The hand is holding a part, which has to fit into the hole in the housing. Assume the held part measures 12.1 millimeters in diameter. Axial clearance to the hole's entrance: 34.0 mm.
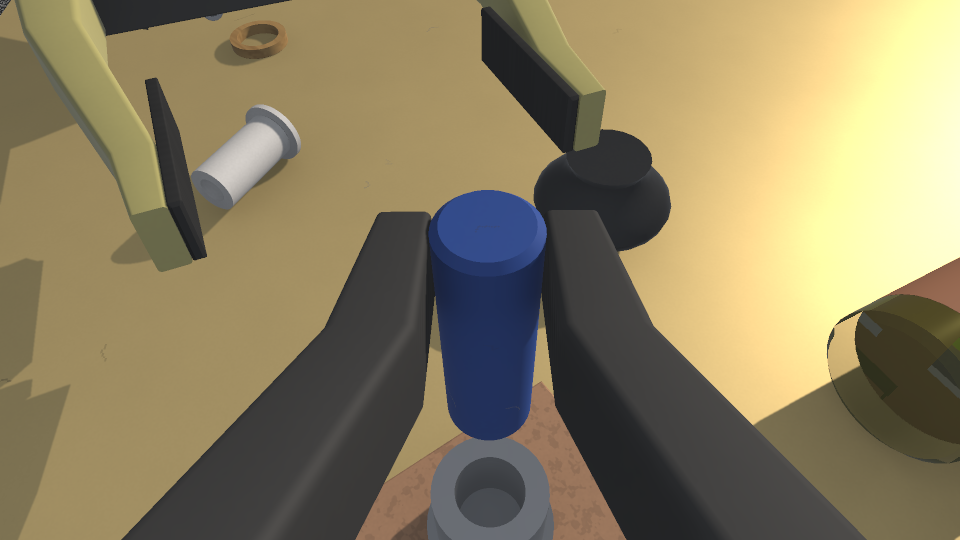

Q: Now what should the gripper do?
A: It's lined up and straight, so guide it straight in.

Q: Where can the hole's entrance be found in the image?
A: (490,491)

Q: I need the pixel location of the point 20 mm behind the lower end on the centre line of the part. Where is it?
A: (488,326)

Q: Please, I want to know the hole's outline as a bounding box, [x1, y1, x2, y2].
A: [454, 457, 525, 527]

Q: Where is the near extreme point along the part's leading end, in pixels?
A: (489,437)

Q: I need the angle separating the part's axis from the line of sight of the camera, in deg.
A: 28

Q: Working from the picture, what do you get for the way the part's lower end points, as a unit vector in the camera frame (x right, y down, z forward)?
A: [0.01, 0.64, 0.77]

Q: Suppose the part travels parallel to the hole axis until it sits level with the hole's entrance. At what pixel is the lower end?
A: (489,491)

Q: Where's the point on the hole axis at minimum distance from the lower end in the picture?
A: (489,404)

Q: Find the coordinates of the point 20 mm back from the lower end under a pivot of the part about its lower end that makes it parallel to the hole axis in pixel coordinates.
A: (488,327)
